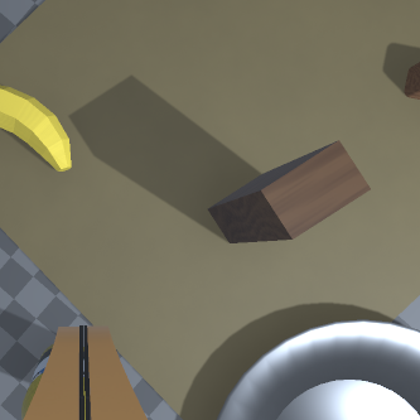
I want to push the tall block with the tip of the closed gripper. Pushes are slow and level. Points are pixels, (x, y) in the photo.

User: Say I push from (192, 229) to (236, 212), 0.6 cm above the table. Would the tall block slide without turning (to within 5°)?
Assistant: Yes.
